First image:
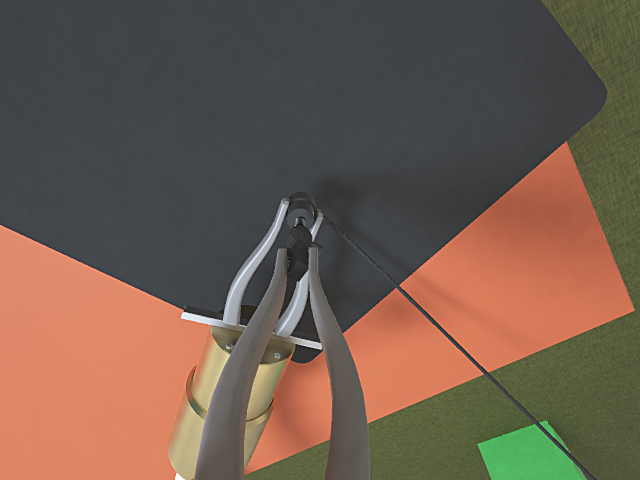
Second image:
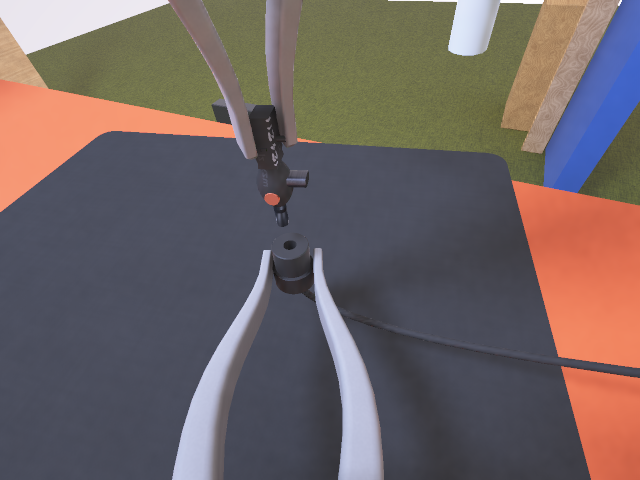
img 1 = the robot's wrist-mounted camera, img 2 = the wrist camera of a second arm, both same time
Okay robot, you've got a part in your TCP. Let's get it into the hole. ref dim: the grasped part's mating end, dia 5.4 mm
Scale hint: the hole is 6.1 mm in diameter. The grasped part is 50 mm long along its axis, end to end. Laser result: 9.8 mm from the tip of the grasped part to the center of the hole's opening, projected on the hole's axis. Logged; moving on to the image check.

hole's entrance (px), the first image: [300, 220]
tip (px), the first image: [300, 221]
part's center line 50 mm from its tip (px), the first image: [298, 272]
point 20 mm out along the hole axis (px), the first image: [300, 236]
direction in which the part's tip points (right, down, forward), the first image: [-0.02, -0.52, 0.85]
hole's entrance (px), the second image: [289, 244]
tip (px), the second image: [283, 222]
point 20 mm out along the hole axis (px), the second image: [284, 210]
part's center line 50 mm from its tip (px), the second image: [261, 111]
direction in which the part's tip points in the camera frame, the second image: [0.07, 0.69, 0.72]
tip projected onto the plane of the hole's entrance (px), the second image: [285, 238]
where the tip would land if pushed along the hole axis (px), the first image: [300, 214]

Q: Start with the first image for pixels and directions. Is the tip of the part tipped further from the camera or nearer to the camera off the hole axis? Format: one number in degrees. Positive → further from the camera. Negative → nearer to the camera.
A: -1.4

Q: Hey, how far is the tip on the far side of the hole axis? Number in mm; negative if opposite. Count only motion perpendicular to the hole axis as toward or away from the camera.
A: -4.7

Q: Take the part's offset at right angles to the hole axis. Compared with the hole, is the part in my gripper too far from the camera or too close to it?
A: It's too close to the camera.
